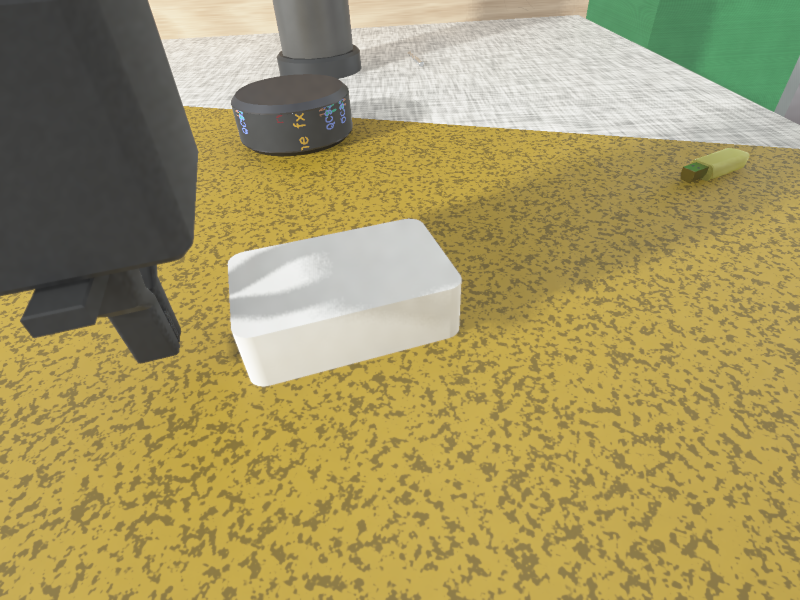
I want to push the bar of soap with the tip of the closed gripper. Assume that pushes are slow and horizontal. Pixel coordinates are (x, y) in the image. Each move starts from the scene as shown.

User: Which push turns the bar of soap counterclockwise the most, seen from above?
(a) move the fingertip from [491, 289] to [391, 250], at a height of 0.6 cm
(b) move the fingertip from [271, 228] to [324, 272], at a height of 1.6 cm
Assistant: (a)

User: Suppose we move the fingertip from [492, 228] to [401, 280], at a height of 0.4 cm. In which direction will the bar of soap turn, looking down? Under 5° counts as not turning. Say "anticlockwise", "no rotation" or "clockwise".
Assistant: no rotation

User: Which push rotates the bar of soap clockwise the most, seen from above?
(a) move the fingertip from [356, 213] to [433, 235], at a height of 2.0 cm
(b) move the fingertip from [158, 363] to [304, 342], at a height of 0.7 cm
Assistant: (a)
